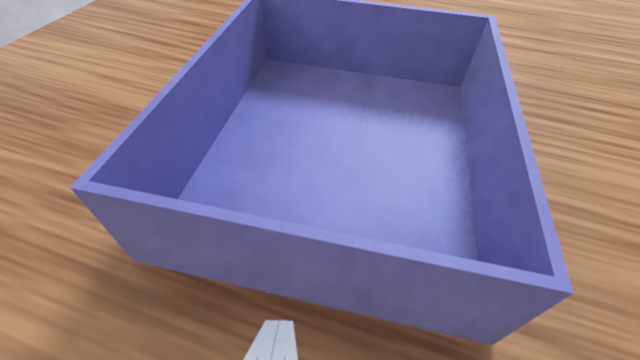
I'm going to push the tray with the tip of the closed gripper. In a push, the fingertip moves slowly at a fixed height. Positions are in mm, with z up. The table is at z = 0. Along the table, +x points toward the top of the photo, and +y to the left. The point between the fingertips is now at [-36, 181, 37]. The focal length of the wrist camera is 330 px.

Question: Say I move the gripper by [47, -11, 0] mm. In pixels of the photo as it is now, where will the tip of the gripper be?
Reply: [316, 203]

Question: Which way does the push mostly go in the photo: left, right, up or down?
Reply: up

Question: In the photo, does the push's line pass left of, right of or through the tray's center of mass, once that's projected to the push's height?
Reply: Through it

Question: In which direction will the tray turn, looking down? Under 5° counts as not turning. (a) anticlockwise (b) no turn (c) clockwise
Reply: b

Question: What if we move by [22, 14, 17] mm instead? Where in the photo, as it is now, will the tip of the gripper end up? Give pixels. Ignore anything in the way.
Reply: [235, 232]

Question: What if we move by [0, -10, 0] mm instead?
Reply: [313, 328]
